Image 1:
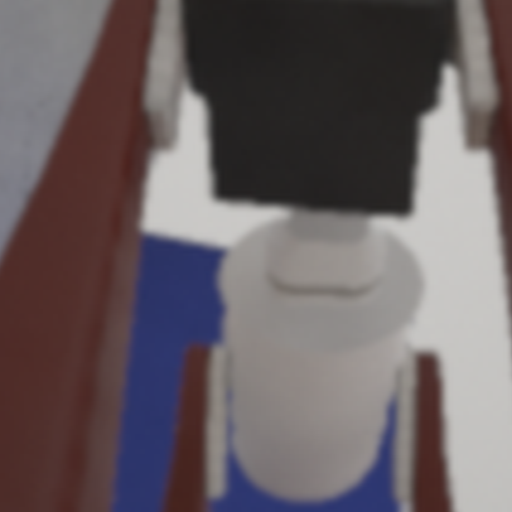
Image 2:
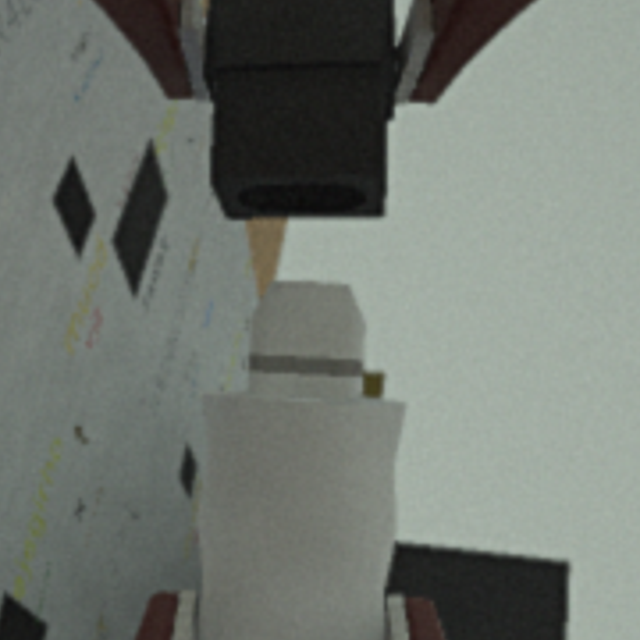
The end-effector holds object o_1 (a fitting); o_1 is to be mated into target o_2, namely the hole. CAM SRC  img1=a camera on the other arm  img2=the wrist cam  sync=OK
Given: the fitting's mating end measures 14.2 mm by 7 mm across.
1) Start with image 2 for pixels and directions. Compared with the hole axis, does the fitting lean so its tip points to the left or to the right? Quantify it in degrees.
Right, 2°
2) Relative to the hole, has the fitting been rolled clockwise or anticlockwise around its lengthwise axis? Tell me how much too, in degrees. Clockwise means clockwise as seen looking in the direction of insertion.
Clockwise, 5°
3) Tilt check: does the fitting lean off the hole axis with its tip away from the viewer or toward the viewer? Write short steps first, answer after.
If it were straight, the fitting would be seen about 73° from end-on
It's seen about 85° from end-on
Its back end leans 85 - 73 = 12° away from the viewer, so its tip points toward the viewer
Answer: Toward
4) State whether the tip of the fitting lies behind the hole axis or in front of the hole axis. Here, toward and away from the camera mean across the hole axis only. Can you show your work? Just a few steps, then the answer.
Image 2: tip at (310, 282), hole at (301, 198)
Image 1: tip at (328, 224), hole at (318, 164)
Let g be the gap along the axis, d the offset away from image 2's camera, and s the offset to the right in image 2
s ≈ 1.3 mm
In image 2 it looks 10.6 mm out along the axis: 0.92 g + 0.4 d = 10.6
In image 1 it looks 6.9 mm out along the axis: 0.71 g - 0.7 d + 0.01 s = 6.9
Solving: g = 11.0 mm, d = 1.3 mm
Answer: Behind
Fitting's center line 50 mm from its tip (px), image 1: (311, 382)
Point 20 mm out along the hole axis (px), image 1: (316, 282)
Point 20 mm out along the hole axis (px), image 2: (299, 350)
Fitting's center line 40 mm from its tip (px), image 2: (293, 593)
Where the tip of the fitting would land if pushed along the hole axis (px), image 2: (311, 202)
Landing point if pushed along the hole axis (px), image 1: (330, 156)
